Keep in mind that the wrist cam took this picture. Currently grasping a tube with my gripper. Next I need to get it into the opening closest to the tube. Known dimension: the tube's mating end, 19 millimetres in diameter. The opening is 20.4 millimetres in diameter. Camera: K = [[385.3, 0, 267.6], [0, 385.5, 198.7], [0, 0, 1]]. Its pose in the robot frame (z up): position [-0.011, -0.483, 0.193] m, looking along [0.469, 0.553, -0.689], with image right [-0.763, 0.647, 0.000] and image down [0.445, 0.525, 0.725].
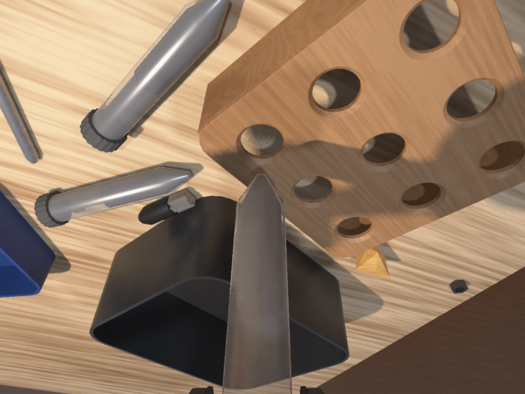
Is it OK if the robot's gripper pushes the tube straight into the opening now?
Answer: Yes. It's lined up and straight, so slide it straight in.
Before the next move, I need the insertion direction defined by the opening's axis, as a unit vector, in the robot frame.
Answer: [0.00, 0.00, -1.00]
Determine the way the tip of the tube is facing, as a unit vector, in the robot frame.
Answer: [0.00, 0.00, -1.00]
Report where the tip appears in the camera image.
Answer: (261, 177)
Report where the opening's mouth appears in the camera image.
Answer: (262, 145)
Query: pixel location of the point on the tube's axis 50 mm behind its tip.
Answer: (259, 279)
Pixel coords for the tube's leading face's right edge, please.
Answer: (266, 177)
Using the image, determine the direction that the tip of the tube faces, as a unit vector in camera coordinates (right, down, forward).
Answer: [0.00, -0.72, 0.69]
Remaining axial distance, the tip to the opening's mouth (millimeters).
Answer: 22 mm
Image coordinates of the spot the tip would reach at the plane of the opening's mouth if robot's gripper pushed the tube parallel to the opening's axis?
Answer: (261, 144)
